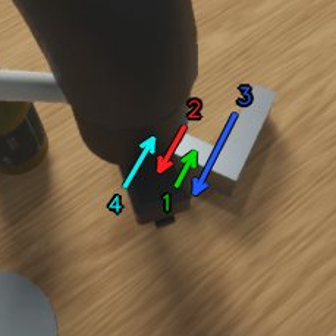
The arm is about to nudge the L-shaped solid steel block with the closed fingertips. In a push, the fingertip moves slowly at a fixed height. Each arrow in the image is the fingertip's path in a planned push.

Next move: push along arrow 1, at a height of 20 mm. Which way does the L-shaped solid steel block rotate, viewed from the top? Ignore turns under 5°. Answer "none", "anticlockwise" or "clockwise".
clockwise

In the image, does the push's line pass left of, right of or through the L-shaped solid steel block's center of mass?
Left of it

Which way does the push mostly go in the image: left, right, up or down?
up
